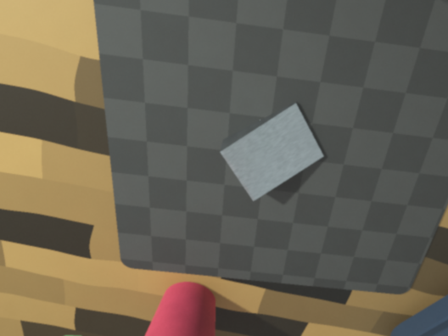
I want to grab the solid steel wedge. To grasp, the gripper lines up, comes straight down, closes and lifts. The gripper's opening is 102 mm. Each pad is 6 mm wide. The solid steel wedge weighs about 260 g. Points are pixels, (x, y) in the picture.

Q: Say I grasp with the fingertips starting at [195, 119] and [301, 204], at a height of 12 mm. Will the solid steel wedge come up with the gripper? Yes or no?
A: Yes
